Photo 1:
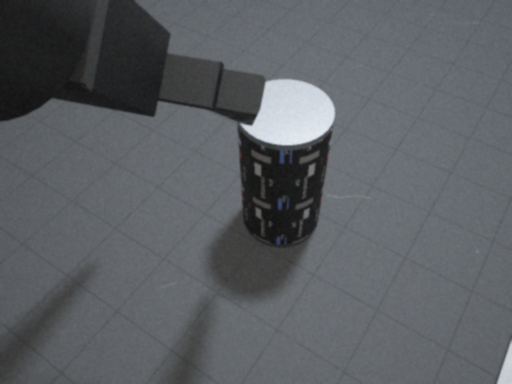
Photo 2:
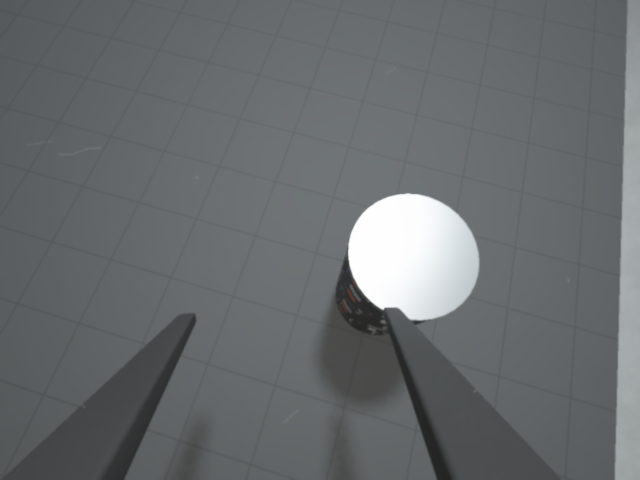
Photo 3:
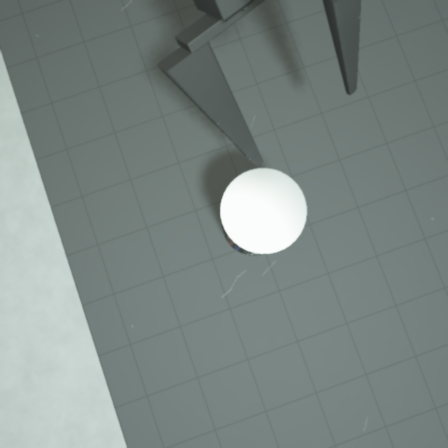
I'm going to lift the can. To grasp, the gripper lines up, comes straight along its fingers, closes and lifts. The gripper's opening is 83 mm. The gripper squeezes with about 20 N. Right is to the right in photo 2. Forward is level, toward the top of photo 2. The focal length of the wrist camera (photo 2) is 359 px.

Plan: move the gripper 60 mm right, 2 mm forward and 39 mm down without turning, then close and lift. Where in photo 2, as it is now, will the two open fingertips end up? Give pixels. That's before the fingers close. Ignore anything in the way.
(329, 320) and (479, 315)

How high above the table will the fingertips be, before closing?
96 mm

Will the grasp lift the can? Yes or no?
No
